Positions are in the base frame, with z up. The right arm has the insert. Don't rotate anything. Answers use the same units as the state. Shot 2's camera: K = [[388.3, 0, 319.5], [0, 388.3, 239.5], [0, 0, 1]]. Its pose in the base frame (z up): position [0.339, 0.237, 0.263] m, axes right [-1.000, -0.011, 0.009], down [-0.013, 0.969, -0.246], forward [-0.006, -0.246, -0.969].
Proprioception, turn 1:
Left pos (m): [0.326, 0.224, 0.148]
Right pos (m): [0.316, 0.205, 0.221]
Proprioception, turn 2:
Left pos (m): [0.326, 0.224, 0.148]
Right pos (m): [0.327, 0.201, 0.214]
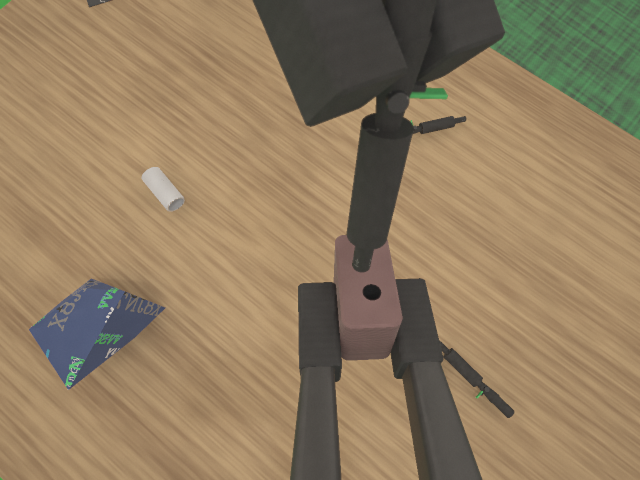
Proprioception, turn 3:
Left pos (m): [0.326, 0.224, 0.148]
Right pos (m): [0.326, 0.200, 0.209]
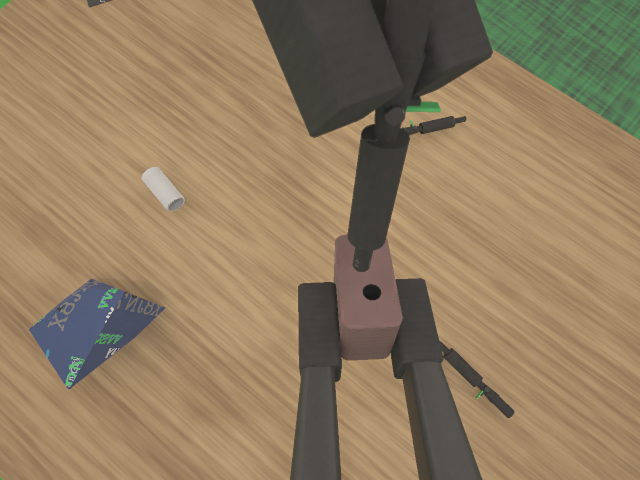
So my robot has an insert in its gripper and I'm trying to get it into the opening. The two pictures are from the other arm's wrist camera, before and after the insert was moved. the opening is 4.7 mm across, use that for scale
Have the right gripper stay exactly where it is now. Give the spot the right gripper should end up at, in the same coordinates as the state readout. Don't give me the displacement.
[0.326, 0.200, 0.209]
